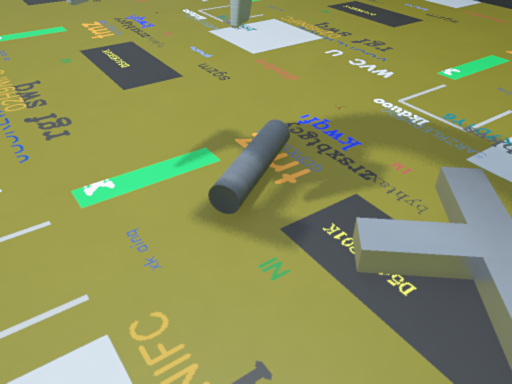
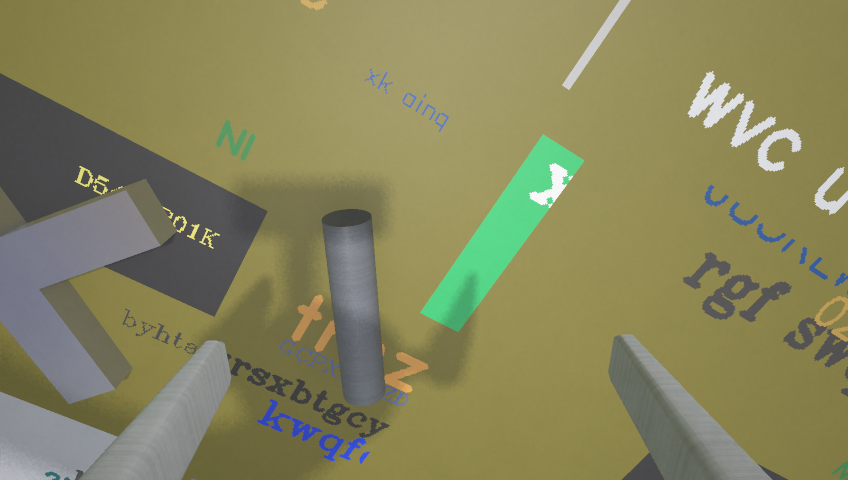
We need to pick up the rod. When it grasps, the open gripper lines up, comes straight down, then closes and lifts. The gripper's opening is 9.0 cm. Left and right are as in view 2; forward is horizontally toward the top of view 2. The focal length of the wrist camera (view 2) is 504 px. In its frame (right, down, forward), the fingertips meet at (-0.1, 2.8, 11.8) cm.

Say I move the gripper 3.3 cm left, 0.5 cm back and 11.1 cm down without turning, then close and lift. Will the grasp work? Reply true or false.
true

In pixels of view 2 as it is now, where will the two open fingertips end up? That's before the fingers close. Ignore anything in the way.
(239, 213) and (444, 210)

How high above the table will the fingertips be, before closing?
0.9 cm
